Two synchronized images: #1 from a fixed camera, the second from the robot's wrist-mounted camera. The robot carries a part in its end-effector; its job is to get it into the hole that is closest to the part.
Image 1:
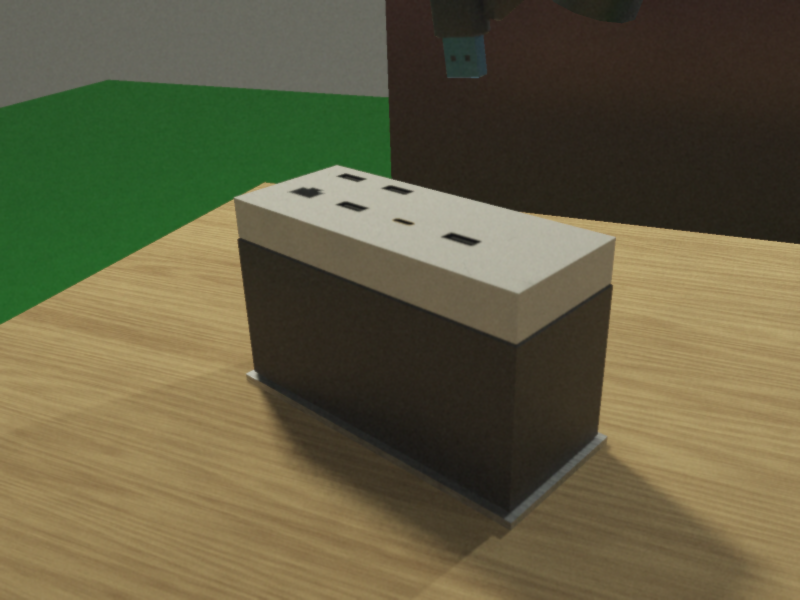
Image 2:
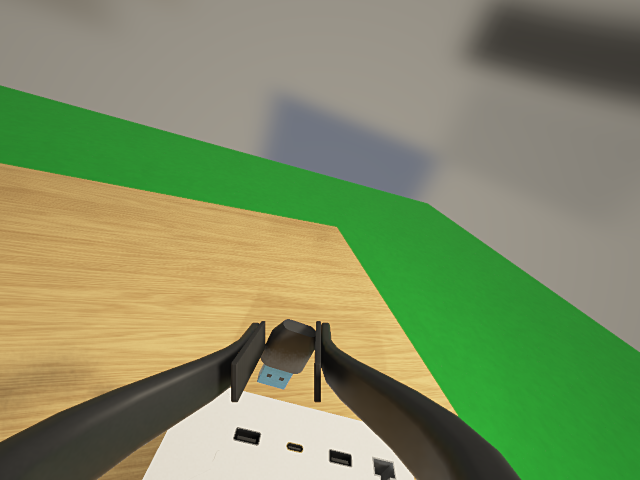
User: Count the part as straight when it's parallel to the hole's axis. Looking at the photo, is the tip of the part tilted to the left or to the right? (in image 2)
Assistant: To the left.
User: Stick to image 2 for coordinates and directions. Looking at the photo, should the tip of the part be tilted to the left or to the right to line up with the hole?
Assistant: To the right.
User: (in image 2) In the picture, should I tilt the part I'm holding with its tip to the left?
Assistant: No
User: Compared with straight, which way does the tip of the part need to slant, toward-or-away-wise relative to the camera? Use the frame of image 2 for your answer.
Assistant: Away from the camera
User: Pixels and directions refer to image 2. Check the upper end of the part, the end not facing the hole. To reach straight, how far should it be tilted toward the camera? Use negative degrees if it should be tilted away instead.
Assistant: 6°
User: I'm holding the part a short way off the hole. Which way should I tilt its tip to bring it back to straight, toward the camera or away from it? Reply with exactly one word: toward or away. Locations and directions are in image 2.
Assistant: away
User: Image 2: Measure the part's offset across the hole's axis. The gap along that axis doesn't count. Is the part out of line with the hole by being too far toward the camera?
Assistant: Yes
